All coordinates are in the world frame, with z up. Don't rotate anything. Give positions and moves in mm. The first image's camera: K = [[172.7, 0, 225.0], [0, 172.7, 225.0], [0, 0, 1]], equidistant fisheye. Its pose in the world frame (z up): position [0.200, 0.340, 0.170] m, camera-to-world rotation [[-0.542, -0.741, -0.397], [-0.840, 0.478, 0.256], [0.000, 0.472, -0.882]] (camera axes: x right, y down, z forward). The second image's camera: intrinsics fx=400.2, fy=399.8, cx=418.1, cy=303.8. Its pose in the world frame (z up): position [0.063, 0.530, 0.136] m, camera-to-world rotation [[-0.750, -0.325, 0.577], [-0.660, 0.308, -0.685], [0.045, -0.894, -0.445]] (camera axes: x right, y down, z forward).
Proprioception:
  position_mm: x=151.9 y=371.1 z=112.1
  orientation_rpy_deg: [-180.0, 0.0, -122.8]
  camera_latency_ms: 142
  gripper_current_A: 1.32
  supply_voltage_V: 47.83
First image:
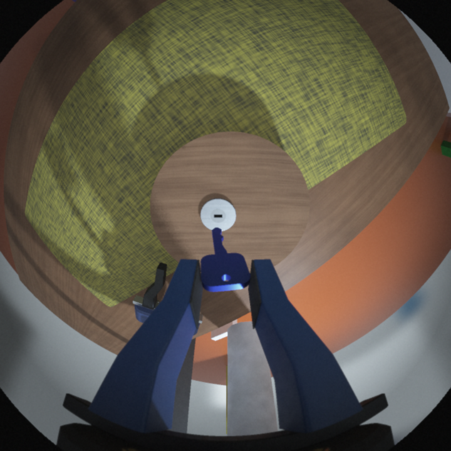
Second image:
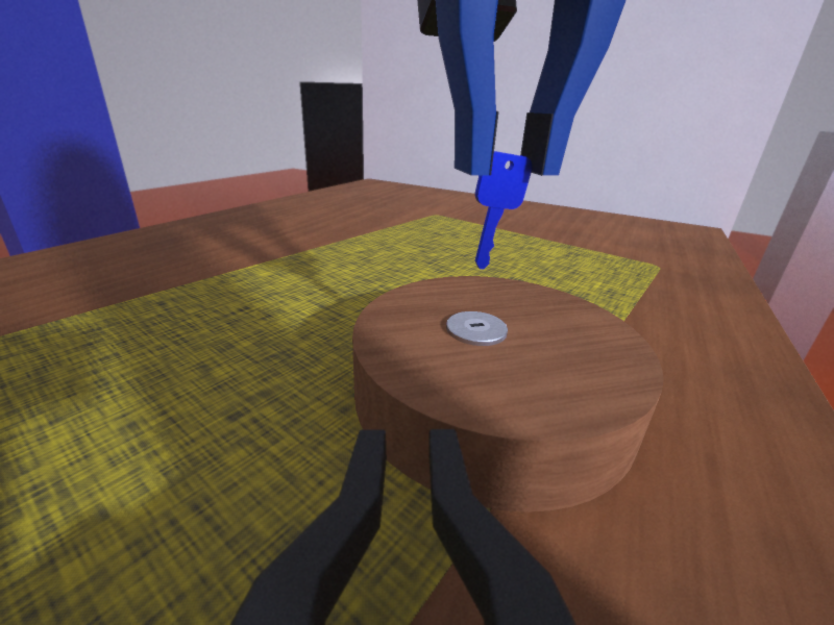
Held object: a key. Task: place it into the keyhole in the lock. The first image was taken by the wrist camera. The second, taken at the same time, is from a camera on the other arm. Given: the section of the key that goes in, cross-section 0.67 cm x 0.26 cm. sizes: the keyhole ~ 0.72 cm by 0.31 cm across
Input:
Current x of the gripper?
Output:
151.9

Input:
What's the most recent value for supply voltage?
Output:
47.83 V

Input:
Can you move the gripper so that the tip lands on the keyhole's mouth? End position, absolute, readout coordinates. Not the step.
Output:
x=148.8 y=373.2 z=83.4
